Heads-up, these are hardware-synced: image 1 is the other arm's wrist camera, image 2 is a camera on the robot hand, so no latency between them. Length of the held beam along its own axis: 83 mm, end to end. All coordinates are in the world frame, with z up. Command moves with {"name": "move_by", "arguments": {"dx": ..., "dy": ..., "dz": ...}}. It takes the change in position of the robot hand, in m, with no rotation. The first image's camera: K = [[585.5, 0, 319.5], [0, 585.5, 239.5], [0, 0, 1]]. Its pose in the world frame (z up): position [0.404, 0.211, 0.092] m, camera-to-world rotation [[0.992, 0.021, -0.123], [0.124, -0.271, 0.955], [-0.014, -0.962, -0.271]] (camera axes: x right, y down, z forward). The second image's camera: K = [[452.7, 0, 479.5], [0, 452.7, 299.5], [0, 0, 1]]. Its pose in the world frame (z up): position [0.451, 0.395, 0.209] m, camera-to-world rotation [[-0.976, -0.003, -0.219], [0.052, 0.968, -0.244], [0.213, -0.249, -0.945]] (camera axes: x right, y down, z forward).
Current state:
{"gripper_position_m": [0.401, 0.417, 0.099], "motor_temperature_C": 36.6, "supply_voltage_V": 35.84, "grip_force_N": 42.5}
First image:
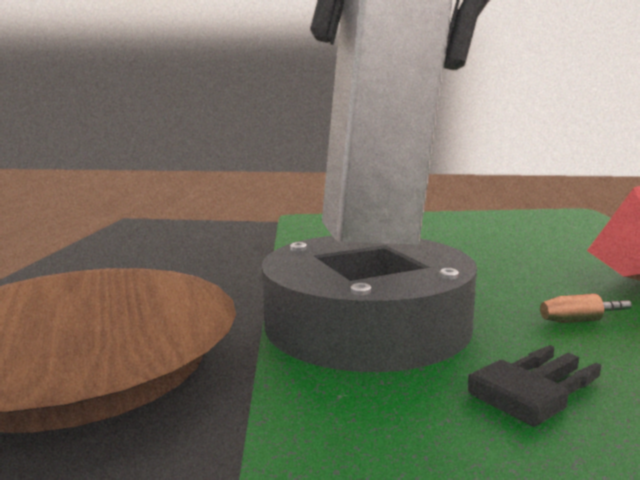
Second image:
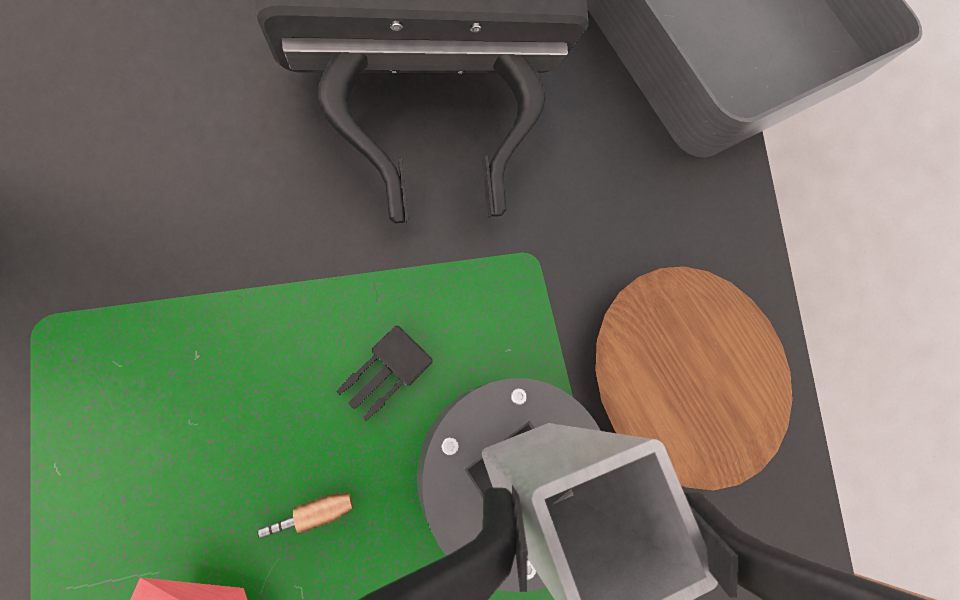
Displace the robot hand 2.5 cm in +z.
{"name": "move_by", "arguments": {"dx": 0.000, "dy": 0.000, "dz": 0.025}}
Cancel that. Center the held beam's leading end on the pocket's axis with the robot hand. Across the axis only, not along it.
{"name": "move_by", "arguments": {"dx": 0.000, "dy": 0.003, "dz": 0.000}}
